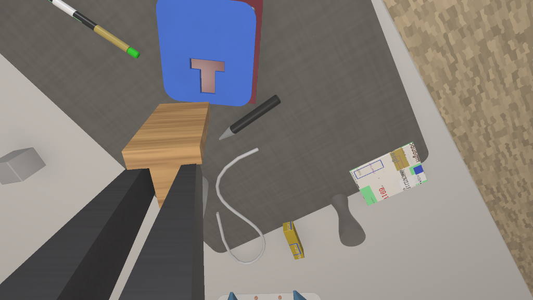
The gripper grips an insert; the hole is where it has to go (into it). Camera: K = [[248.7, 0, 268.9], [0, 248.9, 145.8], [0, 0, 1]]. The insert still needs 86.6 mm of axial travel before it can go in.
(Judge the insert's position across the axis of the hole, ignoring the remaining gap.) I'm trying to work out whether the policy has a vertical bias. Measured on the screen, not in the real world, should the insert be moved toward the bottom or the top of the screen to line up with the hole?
Top

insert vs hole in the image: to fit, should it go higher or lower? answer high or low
high

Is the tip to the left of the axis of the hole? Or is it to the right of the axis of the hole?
right

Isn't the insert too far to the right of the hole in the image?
Yes

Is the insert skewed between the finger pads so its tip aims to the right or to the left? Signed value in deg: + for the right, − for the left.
-9

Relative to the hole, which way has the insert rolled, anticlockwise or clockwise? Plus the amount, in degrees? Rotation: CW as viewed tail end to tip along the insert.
anticlockwise, 6 deg

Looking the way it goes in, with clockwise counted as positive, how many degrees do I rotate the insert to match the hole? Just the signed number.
+6

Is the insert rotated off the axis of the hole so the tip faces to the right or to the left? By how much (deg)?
left, 9 deg

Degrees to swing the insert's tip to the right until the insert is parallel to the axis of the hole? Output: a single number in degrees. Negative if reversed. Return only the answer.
+9

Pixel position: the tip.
(188, 125)

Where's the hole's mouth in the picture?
(207, 77)

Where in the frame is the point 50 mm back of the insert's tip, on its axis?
(175, 161)

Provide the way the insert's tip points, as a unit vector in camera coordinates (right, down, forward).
[-0.15, -0.45, 0.88]

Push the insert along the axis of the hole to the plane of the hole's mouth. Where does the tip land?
(213, 90)

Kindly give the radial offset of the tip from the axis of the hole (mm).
13.3 mm
